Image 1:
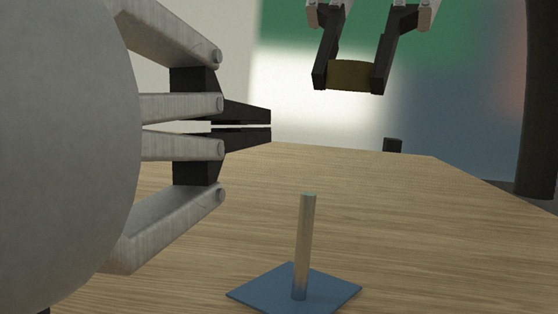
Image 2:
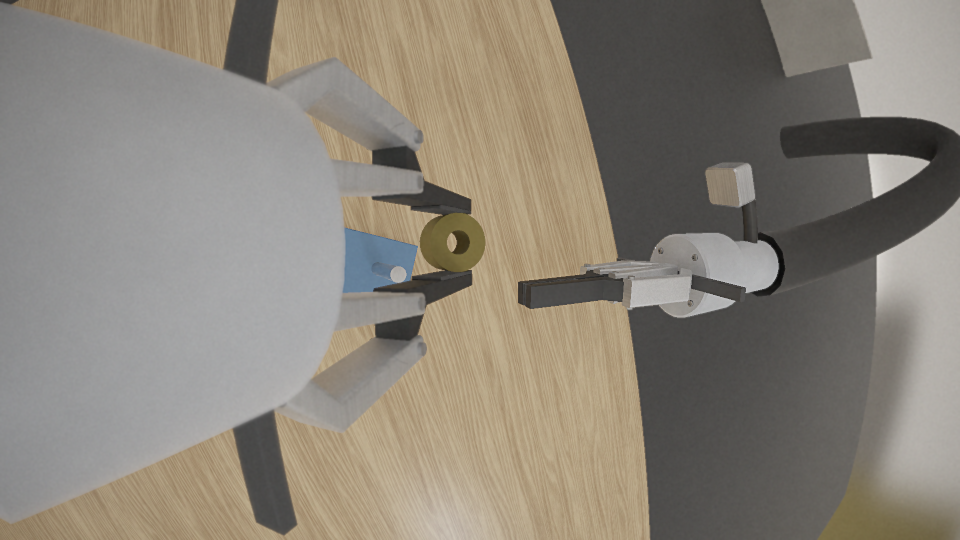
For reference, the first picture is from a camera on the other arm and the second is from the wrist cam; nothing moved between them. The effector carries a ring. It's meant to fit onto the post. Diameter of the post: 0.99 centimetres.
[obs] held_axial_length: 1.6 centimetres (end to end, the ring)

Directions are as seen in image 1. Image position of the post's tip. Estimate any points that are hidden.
(308, 193)
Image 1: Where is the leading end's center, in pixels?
(347, 90)
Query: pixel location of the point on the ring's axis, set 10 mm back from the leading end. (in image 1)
(349, 72)
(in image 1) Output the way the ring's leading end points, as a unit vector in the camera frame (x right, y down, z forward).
[-0.09, 0.99, 0.14]
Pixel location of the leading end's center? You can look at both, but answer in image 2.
(445, 242)
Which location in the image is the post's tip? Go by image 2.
(398, 274)
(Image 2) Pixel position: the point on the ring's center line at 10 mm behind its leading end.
(453, 242)
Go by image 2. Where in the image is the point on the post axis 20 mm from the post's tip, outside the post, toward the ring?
(406, 276)
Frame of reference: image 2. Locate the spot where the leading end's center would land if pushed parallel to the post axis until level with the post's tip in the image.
(409, 243)
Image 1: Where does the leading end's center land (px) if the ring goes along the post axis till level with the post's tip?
(335, 201)
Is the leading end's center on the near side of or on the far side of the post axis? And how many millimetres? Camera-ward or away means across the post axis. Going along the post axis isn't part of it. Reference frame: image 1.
11 mm to the near side
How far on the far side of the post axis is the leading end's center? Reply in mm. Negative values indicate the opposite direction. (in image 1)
-11
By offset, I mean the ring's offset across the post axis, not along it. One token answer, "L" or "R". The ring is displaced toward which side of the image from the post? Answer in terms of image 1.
R
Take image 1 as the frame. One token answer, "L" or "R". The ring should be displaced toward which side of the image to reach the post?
L
